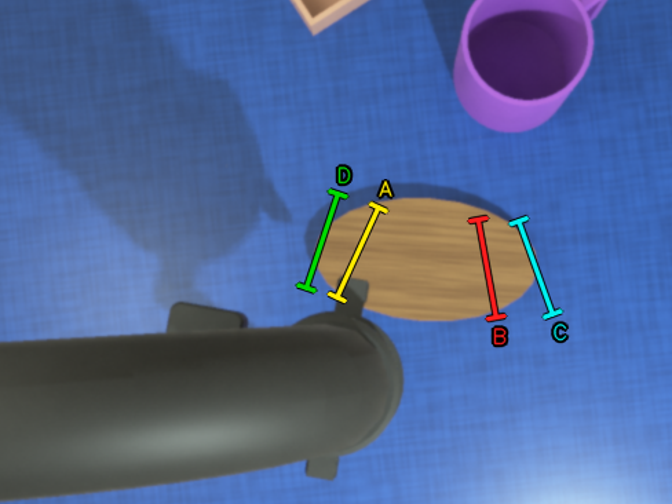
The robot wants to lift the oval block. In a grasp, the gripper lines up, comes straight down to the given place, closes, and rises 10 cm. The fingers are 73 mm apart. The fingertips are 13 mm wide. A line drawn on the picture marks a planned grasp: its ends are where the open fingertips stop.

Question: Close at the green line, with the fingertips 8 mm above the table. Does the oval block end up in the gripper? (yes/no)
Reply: no
